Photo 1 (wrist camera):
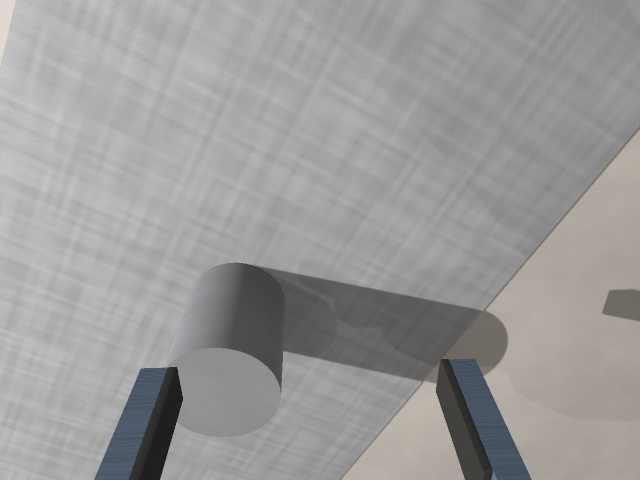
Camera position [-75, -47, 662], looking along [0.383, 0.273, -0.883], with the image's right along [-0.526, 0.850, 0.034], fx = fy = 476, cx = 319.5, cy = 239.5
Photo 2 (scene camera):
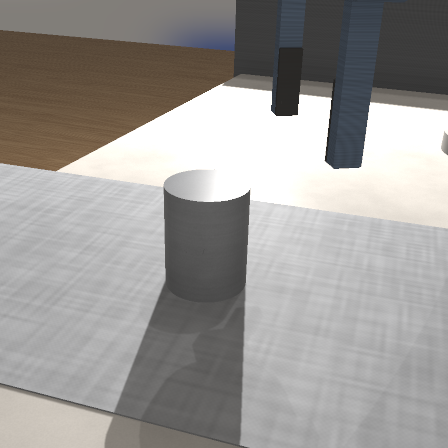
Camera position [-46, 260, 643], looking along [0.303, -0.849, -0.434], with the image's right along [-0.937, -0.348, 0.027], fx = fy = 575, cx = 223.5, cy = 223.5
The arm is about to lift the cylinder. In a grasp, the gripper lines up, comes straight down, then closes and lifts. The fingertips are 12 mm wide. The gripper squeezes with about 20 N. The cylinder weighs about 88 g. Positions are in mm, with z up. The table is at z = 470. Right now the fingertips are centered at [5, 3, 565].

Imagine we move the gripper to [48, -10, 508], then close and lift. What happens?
It's held firmly, and lifts cleanly.
